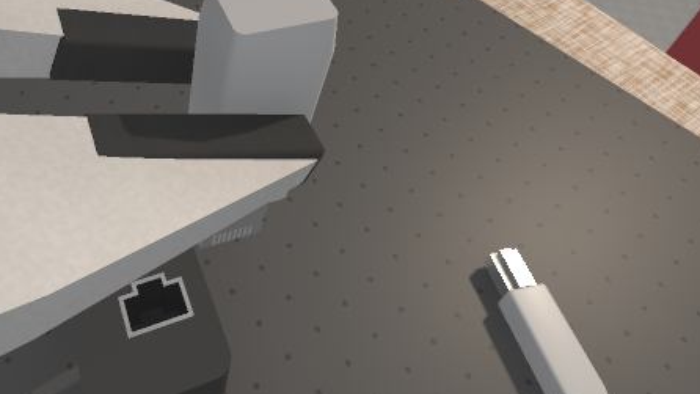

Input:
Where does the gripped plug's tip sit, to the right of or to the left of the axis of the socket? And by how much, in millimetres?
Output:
right, 13 mm
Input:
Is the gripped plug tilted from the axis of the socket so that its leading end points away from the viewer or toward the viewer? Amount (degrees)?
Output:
away, 1°
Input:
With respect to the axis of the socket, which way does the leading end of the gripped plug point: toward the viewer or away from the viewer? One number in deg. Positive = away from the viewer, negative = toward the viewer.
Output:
1
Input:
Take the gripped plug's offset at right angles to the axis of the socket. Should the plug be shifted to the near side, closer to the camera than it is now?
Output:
Yes
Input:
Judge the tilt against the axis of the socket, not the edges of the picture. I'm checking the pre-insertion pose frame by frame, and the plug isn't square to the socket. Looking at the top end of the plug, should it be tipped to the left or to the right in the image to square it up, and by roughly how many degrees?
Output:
To the left, about 3°
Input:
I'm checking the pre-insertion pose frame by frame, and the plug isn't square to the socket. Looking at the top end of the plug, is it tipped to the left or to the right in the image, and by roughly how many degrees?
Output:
To the right, about 3°
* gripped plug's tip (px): (224, 225)
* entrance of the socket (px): (155, 306)
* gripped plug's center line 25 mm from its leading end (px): (241, 146)
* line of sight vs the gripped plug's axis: 29°
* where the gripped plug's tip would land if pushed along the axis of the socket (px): (217, 287)
